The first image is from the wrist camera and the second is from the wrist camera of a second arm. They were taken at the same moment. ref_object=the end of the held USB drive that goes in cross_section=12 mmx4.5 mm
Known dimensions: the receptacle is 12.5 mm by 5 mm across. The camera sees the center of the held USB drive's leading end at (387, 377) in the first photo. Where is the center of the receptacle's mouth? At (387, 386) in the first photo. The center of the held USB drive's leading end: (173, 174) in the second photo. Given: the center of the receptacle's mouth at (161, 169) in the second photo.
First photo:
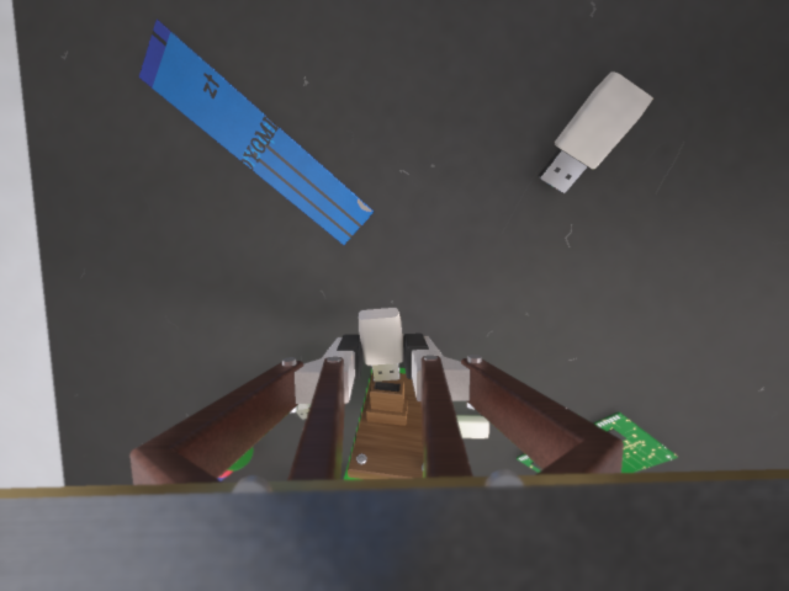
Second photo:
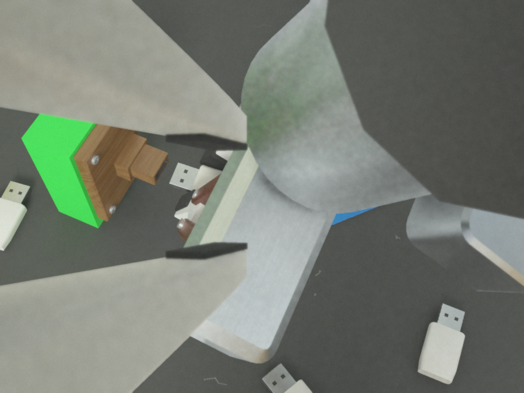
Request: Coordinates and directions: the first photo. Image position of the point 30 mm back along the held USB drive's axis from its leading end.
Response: (380, 328)
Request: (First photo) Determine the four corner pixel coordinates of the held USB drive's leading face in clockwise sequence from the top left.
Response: (374, 374), (399, 372), (400, 379), (374, 381)
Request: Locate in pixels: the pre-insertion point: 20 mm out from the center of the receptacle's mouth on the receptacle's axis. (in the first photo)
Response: (386, 357)
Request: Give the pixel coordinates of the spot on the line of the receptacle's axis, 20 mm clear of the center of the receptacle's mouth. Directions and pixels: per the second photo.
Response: (197, 183)
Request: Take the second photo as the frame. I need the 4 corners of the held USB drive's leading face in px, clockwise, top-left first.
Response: (177, 162), (178, 165), (170, 186), (168, 183)
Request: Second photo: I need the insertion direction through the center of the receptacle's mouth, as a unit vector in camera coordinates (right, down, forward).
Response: [-0.92, -0.37, 0.15]
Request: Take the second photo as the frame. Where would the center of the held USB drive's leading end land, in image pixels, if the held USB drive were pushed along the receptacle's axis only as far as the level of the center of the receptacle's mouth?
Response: (161, 169)
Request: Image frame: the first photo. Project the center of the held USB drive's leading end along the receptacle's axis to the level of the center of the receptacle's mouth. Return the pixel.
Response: (387, 386)
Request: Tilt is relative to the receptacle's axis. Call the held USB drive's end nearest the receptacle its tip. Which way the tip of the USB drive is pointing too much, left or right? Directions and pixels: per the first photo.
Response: It points too much to the right.
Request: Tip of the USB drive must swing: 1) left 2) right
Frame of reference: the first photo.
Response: 1
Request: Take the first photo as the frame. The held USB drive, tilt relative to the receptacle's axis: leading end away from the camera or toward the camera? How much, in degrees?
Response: toward, 1°
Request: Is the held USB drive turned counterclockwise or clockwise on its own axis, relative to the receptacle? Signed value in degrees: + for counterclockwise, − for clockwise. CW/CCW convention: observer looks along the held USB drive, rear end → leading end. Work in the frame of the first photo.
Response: 9
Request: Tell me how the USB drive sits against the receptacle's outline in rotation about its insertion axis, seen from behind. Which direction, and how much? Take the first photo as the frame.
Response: Counterclockwise, 9 degrees
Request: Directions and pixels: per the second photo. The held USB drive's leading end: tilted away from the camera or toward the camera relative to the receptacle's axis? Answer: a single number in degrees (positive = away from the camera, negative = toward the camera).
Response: -2
